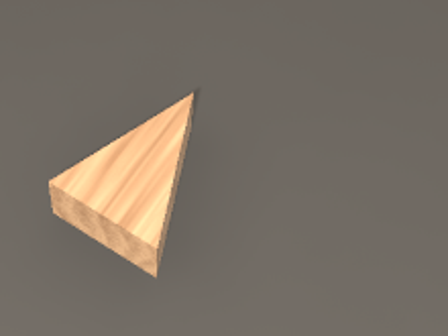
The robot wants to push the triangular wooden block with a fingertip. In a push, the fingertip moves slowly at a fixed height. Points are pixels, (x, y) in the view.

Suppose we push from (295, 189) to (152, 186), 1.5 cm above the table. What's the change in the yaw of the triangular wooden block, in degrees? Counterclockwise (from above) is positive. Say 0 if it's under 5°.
0

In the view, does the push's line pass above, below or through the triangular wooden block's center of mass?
Through it

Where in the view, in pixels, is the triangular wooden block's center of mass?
(134, 188)
